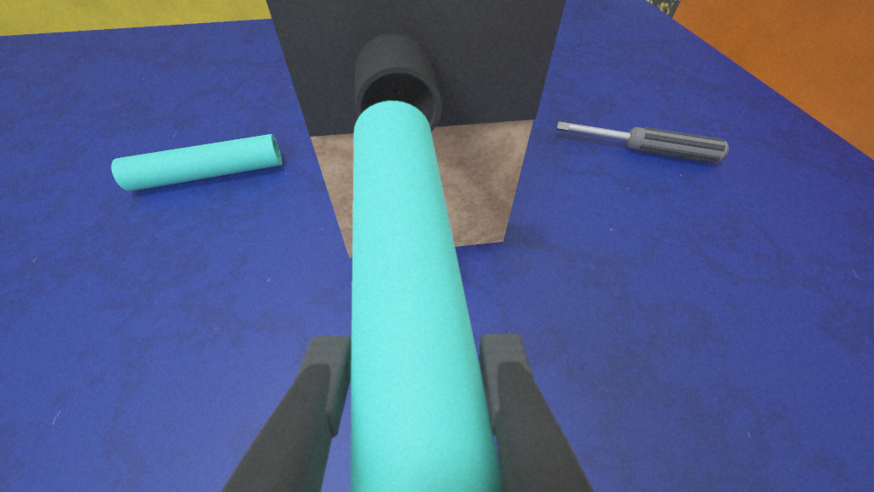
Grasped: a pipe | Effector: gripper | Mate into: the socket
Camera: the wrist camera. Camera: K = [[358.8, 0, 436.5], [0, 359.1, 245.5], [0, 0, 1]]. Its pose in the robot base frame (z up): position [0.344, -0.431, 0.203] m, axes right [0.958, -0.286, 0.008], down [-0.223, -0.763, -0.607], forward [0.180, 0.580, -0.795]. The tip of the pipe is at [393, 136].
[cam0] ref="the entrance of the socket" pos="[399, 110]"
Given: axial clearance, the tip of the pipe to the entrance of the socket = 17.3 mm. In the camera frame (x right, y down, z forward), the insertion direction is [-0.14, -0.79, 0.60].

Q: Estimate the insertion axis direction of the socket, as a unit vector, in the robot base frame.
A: [0.15, 0.99, 0.00]
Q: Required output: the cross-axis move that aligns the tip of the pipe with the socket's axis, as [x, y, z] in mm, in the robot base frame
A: [3.3, -0.5, -1.3]
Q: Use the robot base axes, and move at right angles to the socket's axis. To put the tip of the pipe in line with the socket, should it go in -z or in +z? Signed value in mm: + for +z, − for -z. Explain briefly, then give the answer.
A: Move right ≈ 3.3 mm, along [0.99, -0.15, 0.03]
Move away from the camera ≈ 1.4 mm, along [0.02, 0.00, -1.00]
z: 3.3 × 0.03 + 1.4 × -1.0 = -1.3 mm
Final answer: -1.3
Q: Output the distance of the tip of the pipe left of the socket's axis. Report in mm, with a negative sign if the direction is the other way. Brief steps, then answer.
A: Tip at [393, 136], socket at [399, 110]
Gap along the axis ≈ 17.3 mm
Pushed straight in, it lands at [389, 107]
Its miss has a component of 9.0 px left
Scale that way ≈ 2.73 px/mm
Offset = 9.0 / 2.73 = 3.3 mm
Final answer: +3.3
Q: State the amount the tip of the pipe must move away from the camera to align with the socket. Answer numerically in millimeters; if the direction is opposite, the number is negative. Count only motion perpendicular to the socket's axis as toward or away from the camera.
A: +1.4
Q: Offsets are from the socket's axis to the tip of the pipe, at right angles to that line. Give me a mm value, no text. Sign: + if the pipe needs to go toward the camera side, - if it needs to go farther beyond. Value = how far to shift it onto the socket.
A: -1.4
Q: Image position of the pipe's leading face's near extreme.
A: [388, 101]
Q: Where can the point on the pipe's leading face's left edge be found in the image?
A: [354, 140]
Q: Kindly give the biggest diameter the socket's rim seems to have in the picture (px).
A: 71 px
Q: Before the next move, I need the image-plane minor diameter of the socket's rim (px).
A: 65 px
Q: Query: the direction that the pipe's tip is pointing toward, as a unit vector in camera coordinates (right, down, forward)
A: [-0.13, -0.79, 0.60]
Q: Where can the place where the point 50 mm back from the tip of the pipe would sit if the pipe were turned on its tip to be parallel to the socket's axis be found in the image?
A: [405, 256]
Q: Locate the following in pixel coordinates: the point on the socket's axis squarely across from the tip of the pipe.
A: [403, 138]
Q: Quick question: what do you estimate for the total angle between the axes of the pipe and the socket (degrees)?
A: 0°
